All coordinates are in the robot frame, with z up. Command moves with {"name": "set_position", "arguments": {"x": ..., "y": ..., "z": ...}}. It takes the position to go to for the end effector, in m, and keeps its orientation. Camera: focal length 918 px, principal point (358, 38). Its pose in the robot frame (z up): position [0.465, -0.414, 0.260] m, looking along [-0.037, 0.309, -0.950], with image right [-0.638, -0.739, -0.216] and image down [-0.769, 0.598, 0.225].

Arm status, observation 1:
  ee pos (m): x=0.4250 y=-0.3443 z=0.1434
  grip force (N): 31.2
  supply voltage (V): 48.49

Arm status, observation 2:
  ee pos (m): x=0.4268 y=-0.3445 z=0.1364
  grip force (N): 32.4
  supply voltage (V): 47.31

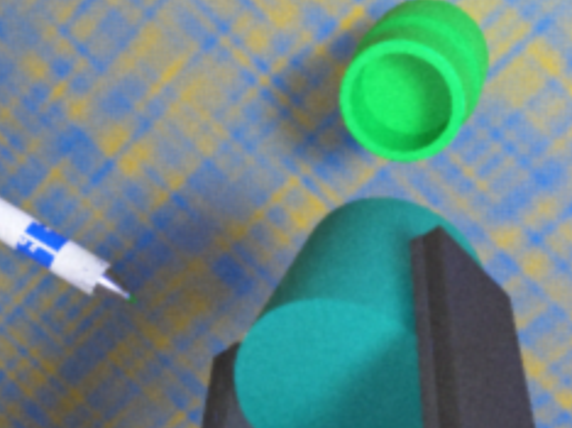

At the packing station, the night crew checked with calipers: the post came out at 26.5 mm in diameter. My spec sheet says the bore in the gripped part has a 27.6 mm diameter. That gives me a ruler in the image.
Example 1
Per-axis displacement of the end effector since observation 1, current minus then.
x=0.0018 y=-0.0002 z=-0.0070
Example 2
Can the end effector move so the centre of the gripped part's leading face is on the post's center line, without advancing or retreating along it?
{"name": "set_position", "arguments": {"x": 0.4445, "y": -0.3514, "z": 0.1364}}
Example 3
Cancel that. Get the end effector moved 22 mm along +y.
{"name": "set_position", "arguments": {"x": 0.4268, "y": -0.3225, "z": 0.1364}}
